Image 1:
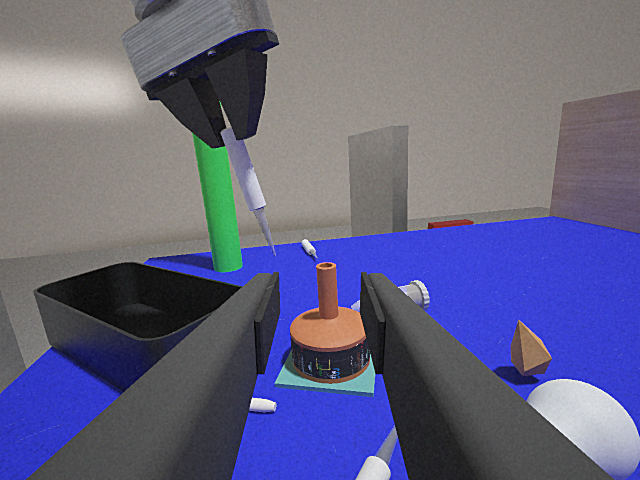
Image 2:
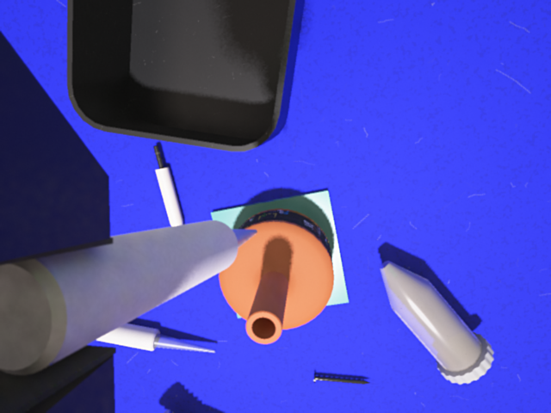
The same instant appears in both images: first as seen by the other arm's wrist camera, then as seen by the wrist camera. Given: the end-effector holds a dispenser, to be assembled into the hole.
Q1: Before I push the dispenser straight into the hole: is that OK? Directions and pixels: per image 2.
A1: Not yet. Swing the dispenser's rear end 10.0° right and 9.0° to the far side, pivoting on its tip. Move the dispenser 14.8 mm right and 39.9 mm to the far side. Then slide it straight in.
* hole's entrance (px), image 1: (326, 265)
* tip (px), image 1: (275, 255)
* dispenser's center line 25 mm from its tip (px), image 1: (264, 226)
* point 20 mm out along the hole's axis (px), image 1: (324, 239)
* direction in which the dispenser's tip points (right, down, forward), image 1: [0.29, 0.92, 0.27]
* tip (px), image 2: (255, 231)
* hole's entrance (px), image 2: (263, 328)
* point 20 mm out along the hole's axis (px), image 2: (256, 359)
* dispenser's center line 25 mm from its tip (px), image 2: (233, 239)
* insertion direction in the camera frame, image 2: [0.10, -0.23, 0.97]
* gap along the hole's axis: 4.9 mm
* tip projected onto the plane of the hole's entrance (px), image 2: (257, 227)
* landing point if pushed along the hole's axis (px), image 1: (275, 261)
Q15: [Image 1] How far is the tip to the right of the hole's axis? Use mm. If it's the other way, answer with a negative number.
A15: -38.3
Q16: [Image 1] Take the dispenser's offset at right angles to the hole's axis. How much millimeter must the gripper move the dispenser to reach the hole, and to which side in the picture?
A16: 38.3 mm to the right
